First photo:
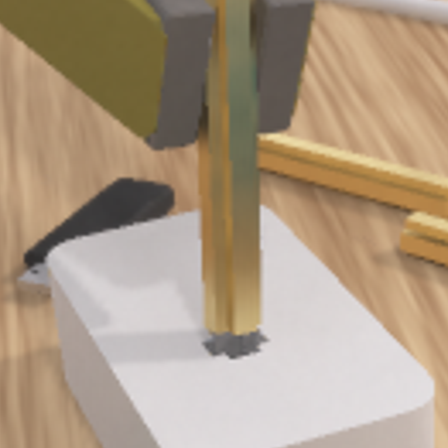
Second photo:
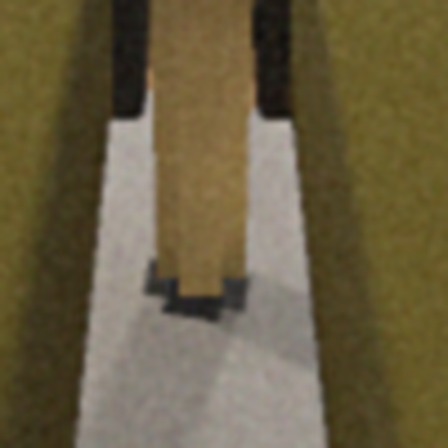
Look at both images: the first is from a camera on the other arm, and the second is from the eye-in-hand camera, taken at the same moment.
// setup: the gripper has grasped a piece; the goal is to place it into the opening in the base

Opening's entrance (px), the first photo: [235, 341]
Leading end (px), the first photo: [233, 325]
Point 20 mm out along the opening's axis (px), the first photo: [224, 217]
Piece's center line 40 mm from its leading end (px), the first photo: [224, 44]
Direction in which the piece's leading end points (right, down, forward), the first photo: [0.03, 0.91, 0.42]
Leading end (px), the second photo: [201, 263]
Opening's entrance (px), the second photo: [197, 284]
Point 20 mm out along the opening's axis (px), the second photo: [228, 100]
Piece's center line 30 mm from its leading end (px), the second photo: [201, 1]
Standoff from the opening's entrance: 2.6 mm
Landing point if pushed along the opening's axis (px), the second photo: [197, 285]
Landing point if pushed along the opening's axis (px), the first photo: [234, 340]
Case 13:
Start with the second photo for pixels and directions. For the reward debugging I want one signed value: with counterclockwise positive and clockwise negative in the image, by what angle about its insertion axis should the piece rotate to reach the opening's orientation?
-8°
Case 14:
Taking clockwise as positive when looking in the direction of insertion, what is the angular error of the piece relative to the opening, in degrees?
-8°
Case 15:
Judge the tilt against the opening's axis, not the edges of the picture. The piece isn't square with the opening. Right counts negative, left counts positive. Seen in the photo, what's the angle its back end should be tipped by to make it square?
-6°
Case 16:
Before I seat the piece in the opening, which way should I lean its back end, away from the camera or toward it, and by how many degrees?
Away from the camera, by 9 degrees.
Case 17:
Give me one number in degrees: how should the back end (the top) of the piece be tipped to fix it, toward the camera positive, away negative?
-9°
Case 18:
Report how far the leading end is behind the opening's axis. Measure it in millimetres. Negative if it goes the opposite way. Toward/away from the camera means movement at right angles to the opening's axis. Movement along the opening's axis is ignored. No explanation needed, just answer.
-0.1
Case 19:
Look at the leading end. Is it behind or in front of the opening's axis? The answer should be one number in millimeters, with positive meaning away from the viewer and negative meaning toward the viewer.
-0.1
